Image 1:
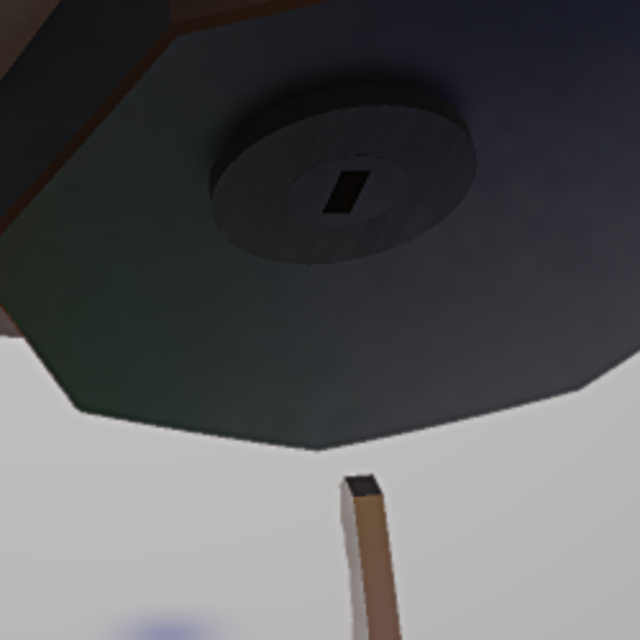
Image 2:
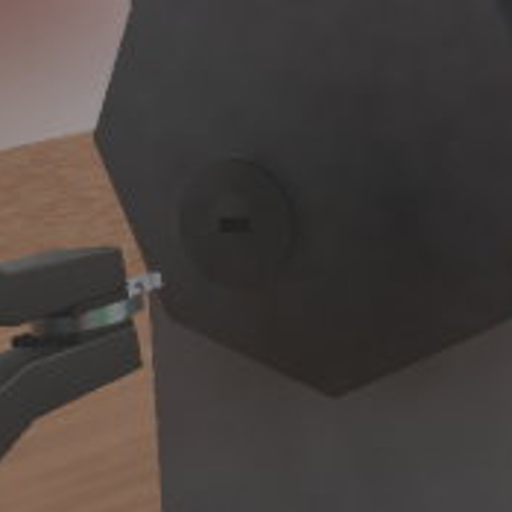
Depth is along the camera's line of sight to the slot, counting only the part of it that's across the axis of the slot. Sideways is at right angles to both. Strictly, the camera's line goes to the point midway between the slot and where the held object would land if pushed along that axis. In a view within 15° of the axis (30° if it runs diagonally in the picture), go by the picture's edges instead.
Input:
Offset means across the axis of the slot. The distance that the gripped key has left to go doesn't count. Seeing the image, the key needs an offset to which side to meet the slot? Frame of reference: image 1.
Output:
The right
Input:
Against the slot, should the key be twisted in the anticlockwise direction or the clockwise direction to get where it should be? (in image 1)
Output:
clockwise
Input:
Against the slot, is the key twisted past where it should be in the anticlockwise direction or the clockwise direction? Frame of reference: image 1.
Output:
anticlockwise
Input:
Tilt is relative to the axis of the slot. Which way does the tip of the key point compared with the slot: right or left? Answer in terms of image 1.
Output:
Right
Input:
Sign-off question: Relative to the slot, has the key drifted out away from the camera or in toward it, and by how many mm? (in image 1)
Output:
In toward the camera, 3.0 mm
